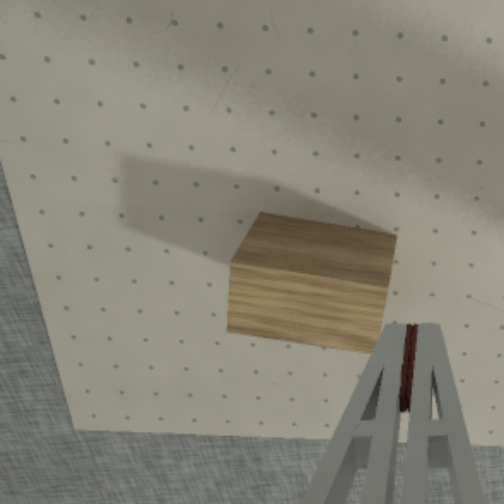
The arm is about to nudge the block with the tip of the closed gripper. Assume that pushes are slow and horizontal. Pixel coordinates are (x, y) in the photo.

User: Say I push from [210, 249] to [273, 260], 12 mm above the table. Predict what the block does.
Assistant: It slides along with almost no turn.

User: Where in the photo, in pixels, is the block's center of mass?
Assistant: [316, 281]

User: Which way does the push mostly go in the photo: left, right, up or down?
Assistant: right
